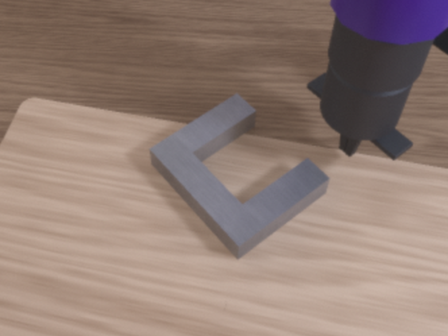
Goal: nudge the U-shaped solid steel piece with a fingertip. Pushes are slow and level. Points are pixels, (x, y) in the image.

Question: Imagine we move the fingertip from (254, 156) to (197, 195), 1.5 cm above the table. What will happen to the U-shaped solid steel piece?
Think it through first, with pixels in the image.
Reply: In the image, it goes mostly left.
The center of mass is at (229, 176).
The push's line passes through the center of mass.
Pushing left, through the center of mass, slides it with almost no turn.
Answer: It slides along with almost no turn.
